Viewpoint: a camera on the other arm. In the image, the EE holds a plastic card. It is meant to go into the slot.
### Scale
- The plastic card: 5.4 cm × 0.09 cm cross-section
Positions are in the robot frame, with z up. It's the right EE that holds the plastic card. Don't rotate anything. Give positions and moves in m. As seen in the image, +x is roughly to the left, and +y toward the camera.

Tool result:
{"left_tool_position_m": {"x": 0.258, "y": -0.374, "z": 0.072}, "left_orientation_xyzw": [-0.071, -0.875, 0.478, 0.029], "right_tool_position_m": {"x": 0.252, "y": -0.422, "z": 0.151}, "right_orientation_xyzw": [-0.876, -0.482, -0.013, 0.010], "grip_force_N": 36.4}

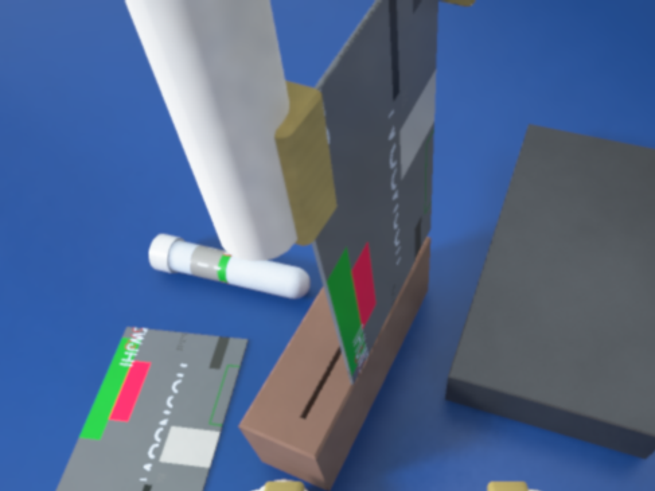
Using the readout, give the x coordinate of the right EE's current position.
0.252 m
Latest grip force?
36.4 N
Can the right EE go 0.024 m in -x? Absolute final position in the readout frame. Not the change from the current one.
{"x": 0.228, "y": -0.422, "z": 0.151}
